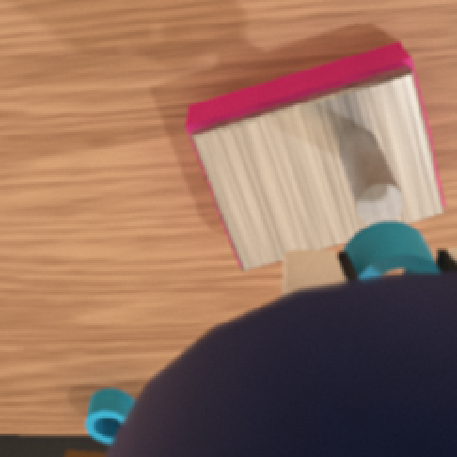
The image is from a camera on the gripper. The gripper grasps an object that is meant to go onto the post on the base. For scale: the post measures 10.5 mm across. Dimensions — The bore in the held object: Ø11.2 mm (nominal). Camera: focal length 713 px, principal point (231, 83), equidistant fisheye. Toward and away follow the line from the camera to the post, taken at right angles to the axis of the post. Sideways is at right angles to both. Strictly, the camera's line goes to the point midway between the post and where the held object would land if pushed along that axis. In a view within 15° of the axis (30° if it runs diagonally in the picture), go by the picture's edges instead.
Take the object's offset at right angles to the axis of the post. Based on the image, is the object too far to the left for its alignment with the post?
Yes
